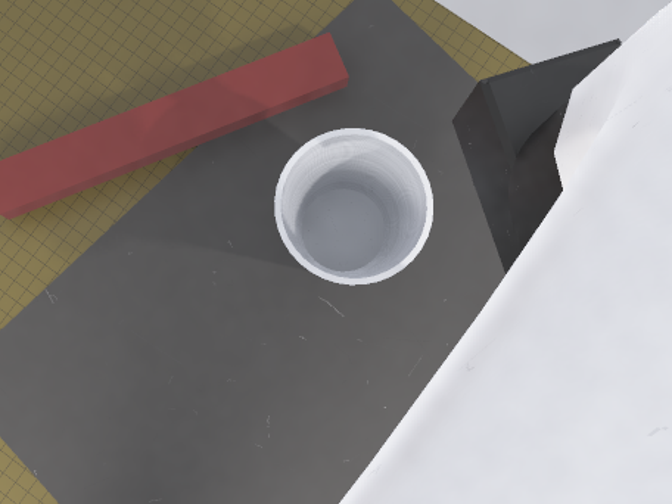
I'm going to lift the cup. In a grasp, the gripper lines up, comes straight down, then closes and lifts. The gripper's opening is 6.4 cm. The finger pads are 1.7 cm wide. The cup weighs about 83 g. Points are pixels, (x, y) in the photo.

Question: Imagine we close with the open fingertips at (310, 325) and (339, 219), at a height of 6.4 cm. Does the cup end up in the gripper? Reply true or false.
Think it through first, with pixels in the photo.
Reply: Way in: clear.
The fingers overlap it by 3.7 cm from their tips.
Width at the pads: 0.8 cm
Once gripped, the pads press on it about 15° from head-on.
Weight: about 83 g
Center of mass: (347, 219), 3.9 cm horizontally from the middle of where it's gripped
The pads can hold that.
Answer: true
